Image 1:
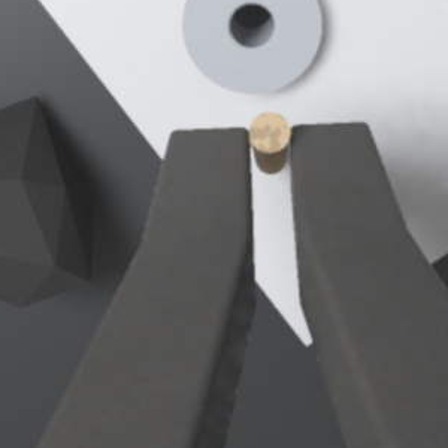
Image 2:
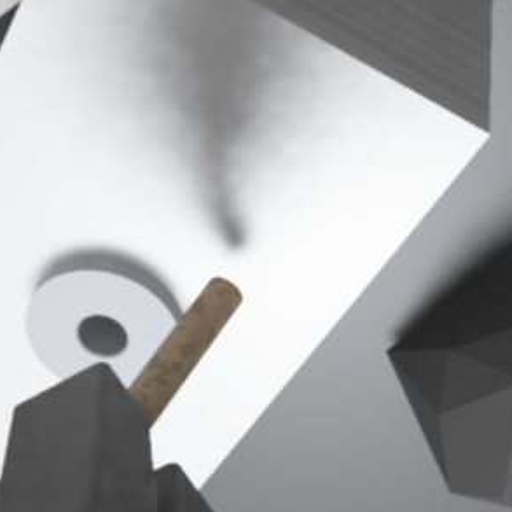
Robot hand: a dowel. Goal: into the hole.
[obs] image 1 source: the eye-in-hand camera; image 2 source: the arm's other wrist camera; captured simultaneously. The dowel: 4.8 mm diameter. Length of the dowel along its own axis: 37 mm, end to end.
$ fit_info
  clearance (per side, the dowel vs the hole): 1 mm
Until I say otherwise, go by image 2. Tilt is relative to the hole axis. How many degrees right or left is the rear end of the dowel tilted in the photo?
16° left.
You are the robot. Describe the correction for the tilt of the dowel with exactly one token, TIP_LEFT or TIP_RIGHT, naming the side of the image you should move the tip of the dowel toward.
TIP_LEFT
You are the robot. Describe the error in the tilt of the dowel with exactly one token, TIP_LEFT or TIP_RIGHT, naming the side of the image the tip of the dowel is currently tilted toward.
TIP_RIGHT
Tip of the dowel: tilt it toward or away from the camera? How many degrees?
Away, 17°
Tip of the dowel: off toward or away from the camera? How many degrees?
Toward, 17°
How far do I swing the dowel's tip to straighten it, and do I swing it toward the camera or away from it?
17°, away from the camera
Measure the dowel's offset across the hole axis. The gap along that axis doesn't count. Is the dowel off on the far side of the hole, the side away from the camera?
No
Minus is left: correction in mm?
-12.8 mm
